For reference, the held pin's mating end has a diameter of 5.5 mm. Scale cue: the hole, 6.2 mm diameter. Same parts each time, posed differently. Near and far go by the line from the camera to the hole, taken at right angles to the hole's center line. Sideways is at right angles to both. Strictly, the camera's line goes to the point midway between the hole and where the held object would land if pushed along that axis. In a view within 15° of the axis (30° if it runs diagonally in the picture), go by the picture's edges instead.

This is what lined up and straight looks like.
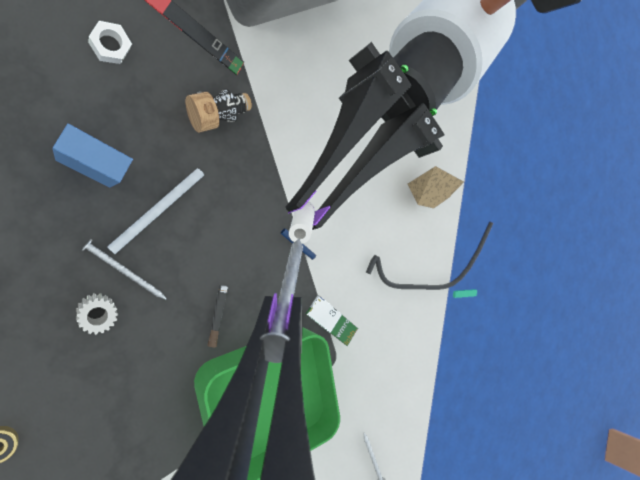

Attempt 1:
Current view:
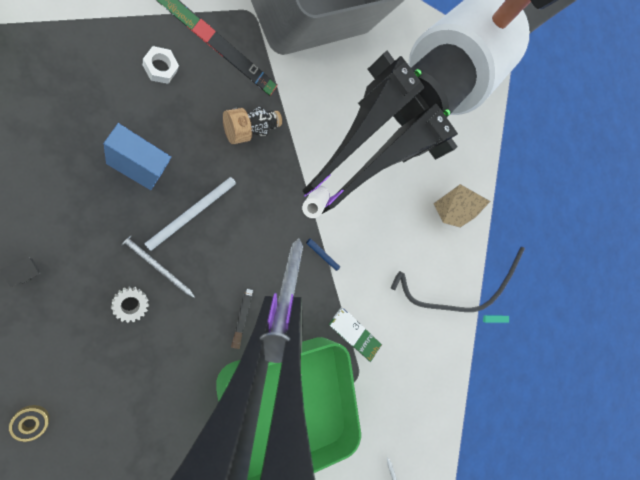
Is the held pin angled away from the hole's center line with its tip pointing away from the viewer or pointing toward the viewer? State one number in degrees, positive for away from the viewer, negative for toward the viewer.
-3
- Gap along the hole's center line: 26.2 mm

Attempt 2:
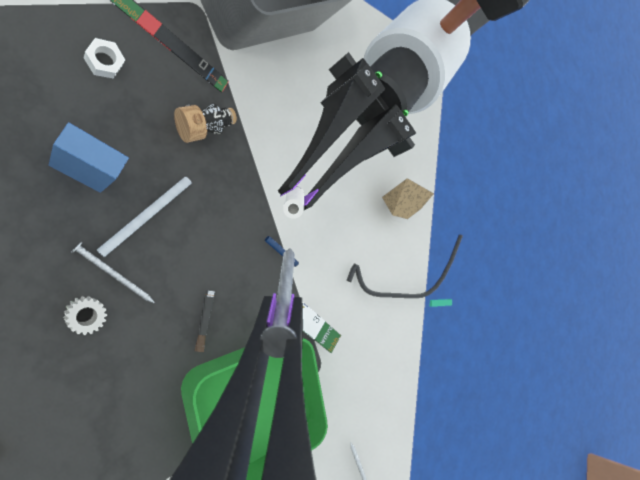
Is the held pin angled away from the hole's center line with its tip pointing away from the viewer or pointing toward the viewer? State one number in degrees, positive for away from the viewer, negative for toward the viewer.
0
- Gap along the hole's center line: 29.0 mm

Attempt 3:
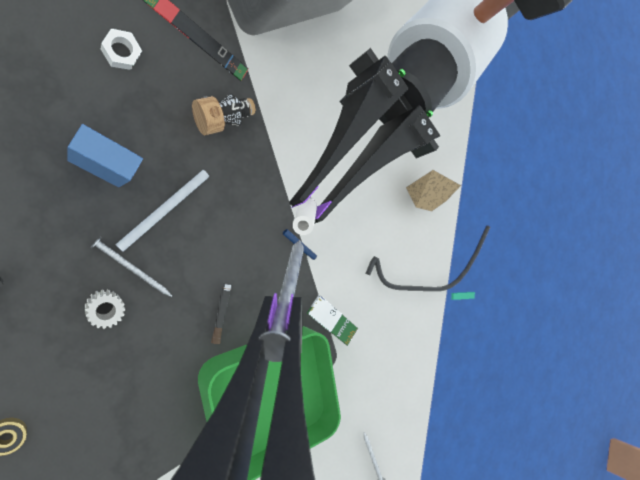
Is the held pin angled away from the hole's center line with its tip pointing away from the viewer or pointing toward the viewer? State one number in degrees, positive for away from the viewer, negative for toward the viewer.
0
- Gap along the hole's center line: 18.7 mm

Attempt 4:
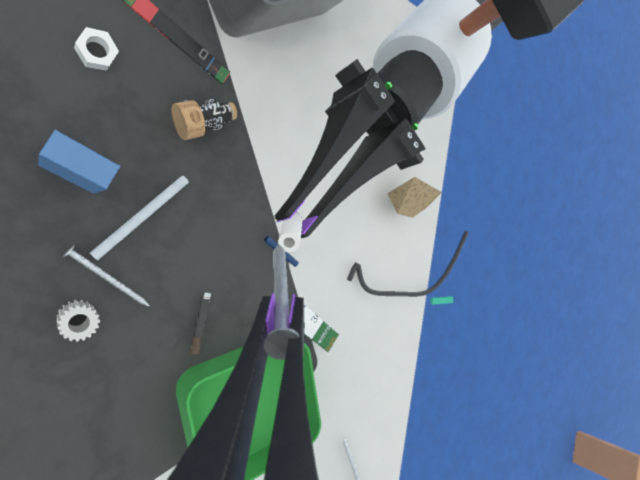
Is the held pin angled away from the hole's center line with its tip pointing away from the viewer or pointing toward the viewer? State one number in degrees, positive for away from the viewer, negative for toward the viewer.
+4
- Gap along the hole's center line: 10.3 mm
